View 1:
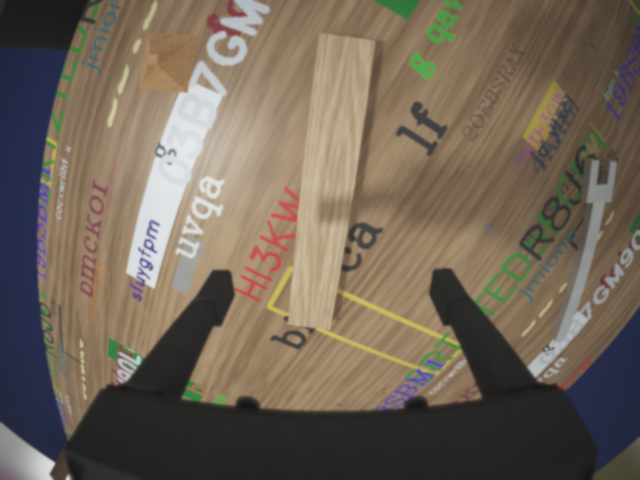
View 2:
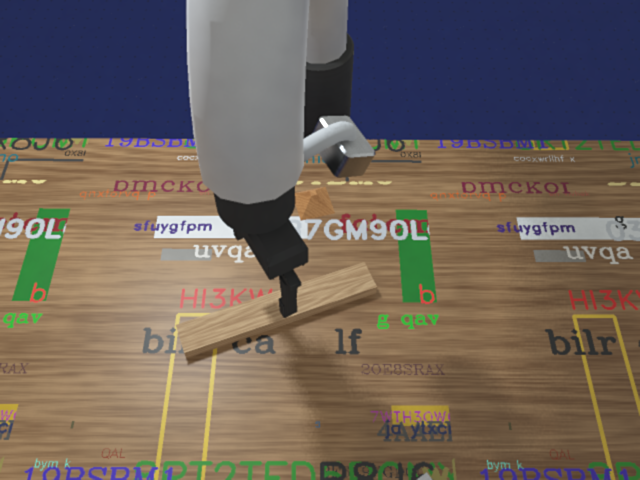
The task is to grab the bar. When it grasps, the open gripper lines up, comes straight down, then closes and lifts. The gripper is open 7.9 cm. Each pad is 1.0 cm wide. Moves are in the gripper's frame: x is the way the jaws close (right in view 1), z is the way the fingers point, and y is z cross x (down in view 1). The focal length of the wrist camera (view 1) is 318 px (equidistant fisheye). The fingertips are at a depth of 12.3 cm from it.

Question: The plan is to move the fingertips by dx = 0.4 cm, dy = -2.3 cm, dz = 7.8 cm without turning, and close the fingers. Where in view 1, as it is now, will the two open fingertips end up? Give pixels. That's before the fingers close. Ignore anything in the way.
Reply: [271, 180] and [404, 179]

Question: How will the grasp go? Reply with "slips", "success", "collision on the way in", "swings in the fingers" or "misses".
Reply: success
